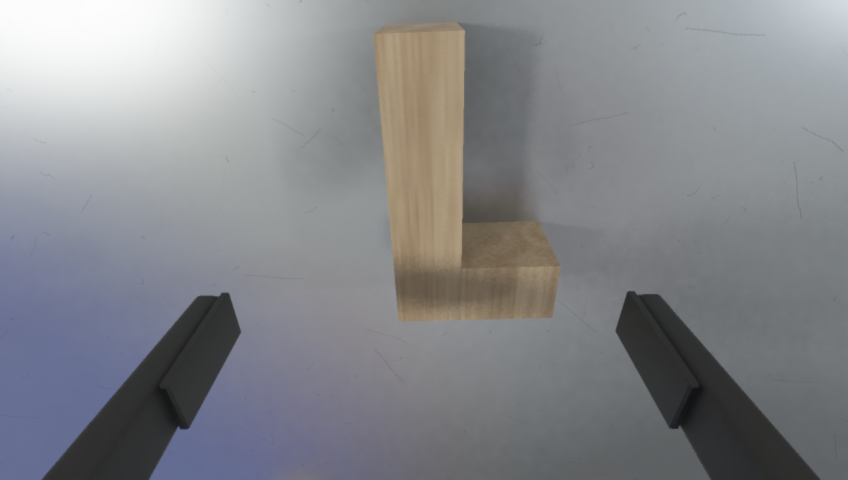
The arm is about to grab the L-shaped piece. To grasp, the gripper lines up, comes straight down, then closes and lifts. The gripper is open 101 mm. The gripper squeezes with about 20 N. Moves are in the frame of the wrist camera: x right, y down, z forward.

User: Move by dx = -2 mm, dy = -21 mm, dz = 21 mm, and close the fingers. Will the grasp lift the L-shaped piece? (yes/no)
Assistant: yes

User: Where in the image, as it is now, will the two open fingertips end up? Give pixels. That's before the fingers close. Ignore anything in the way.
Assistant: [261, 232] and [582, 230]

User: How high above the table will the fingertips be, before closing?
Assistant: 23 mm

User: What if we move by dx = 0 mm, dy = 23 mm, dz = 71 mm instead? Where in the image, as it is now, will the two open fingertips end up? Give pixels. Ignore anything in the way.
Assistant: [310, 336] and [542, 335]

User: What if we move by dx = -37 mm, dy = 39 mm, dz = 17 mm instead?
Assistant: [141, 430] and [473, 430]
